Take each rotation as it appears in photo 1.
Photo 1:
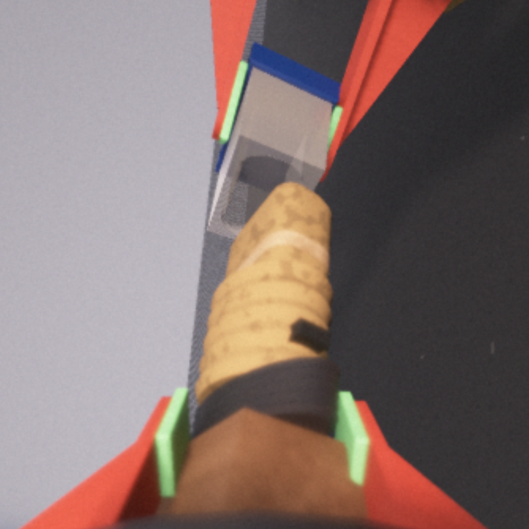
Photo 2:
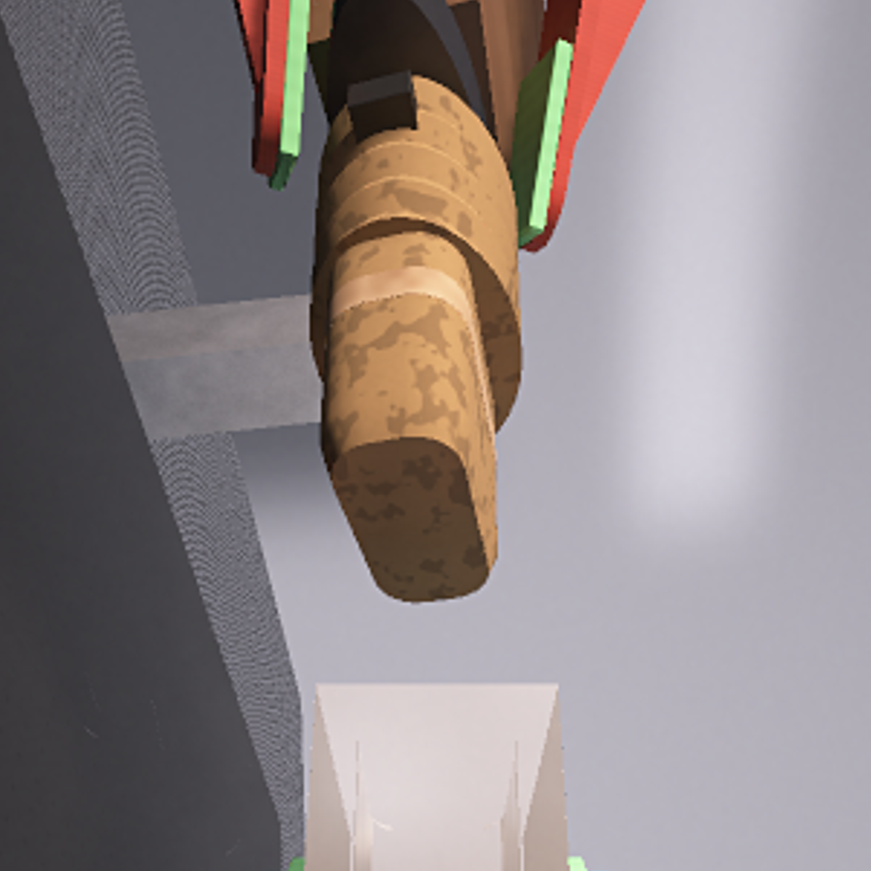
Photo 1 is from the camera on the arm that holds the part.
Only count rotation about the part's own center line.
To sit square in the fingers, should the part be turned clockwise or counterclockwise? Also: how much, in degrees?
31° counterclockwise
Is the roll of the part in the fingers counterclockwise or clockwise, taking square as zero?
Clockwise
